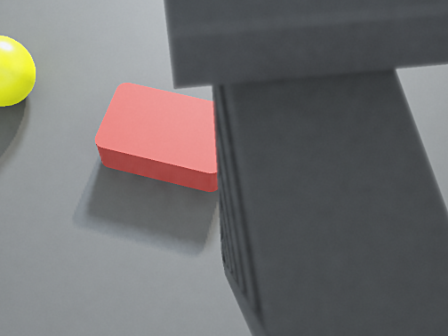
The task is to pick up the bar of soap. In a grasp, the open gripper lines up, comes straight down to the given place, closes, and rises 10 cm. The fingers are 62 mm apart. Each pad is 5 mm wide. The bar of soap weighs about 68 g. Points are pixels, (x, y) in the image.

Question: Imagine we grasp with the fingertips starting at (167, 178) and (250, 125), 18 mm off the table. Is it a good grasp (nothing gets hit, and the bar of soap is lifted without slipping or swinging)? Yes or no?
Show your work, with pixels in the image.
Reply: Way in: clear.
The fingers overlap it by 4 mm from their tips.
They meet a corner or a slope.
That's too steep for friction to hold.
Answer: No
